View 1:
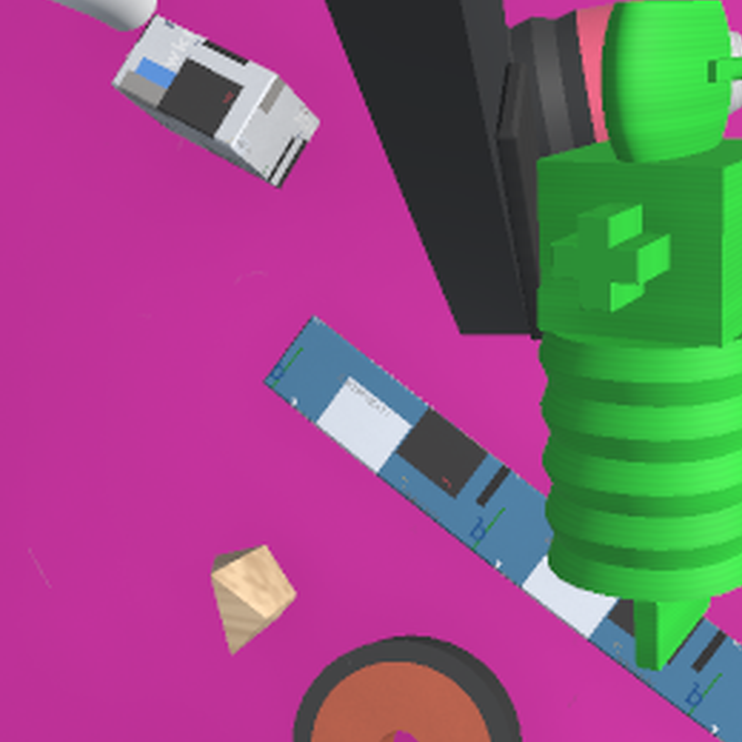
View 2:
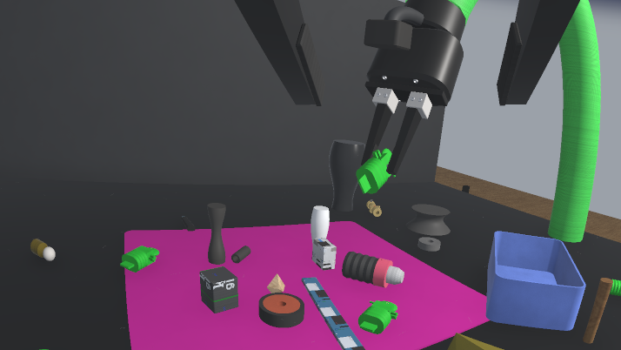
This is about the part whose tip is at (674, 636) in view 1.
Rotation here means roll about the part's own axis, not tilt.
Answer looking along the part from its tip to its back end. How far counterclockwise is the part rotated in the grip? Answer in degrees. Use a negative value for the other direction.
20

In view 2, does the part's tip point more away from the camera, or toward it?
toward

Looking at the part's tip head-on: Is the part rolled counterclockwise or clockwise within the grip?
counterclockwise
